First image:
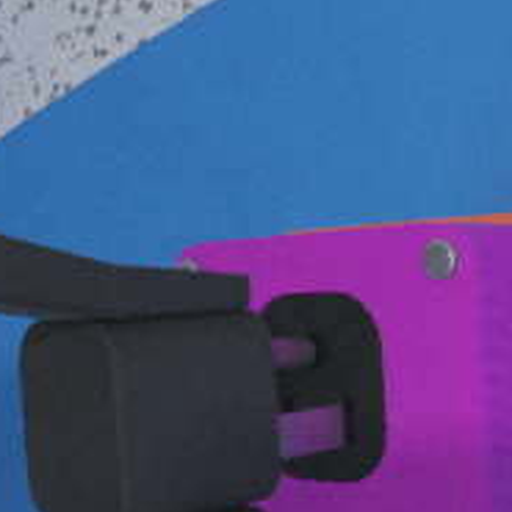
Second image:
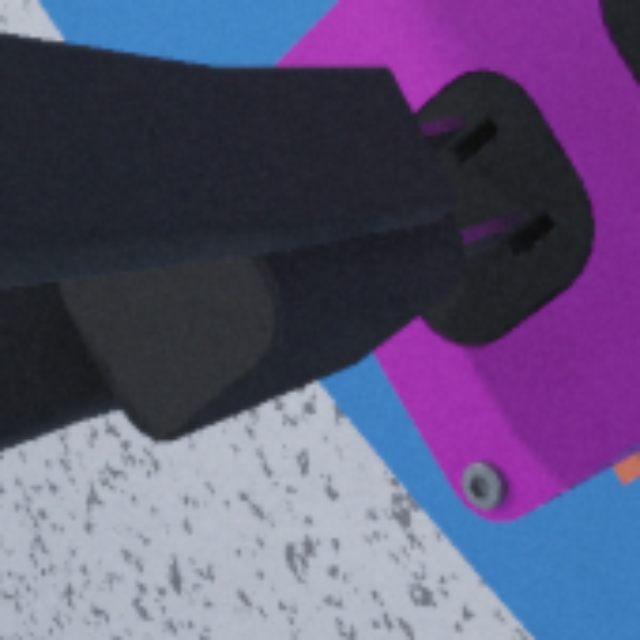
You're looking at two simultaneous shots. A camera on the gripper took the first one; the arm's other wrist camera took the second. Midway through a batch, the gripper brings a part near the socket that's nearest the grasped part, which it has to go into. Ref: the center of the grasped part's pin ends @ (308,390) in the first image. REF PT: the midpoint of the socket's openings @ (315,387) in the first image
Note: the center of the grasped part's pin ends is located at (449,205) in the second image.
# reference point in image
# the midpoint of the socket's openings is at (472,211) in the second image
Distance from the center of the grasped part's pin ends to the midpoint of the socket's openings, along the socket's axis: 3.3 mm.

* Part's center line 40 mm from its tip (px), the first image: (103,421)
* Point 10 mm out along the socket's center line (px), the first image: (273,394)
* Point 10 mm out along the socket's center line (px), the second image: (419,225)
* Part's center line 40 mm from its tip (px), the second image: (203,281)
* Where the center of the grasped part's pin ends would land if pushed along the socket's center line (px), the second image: (466,201)
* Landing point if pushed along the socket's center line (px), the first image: (322,387)
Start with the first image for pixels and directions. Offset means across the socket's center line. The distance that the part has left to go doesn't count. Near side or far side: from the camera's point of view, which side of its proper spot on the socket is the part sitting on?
Near side
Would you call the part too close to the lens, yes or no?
Yes
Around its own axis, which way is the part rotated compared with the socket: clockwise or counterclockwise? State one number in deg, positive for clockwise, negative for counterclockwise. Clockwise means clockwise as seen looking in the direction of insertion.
1
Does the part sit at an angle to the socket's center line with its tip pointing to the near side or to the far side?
Near side
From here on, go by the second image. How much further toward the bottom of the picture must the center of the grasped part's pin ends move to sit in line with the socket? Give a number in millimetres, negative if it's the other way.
1
